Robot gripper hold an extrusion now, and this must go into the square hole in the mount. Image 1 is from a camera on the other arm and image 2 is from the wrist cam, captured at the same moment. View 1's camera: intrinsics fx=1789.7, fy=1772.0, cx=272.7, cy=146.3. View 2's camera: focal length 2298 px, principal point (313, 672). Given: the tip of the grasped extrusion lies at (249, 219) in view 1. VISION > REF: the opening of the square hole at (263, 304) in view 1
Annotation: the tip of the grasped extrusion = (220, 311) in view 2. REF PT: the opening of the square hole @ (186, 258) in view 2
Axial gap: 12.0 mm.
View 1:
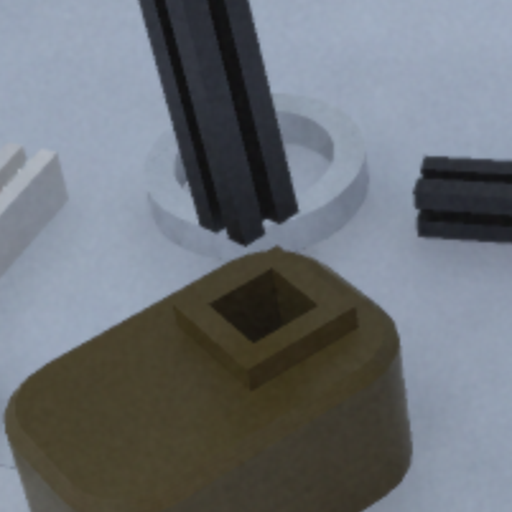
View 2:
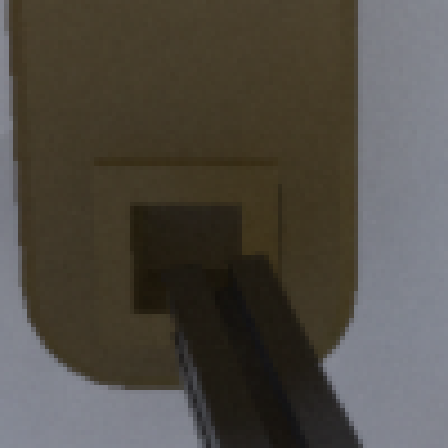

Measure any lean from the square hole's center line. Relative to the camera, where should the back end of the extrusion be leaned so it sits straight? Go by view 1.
Toward the camera
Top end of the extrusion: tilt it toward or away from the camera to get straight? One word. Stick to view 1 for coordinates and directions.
toward
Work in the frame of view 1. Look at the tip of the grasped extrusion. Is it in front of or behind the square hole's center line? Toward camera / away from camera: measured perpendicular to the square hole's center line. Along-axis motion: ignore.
behind
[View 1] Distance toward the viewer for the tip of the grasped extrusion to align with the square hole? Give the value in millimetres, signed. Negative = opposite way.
+4.6
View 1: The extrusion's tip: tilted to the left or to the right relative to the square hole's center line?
right
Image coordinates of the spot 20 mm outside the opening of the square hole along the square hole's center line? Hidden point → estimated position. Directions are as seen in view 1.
(243, 194)
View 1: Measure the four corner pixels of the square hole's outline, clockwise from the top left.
(207, 304), (272, 267), (318, 305), (253, 343)
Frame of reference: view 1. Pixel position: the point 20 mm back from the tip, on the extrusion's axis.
(217, 95)
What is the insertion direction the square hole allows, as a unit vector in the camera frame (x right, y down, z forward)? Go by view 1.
[0.13, 0.80, 0.59]
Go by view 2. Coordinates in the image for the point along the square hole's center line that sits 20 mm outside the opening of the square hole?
(174, 306)
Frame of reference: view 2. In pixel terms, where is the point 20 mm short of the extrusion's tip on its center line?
(242, 365)
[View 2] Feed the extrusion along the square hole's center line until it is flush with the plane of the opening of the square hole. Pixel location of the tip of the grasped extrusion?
(225, 282)
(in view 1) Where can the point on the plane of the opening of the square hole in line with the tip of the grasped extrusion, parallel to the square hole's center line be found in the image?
(260, 283)
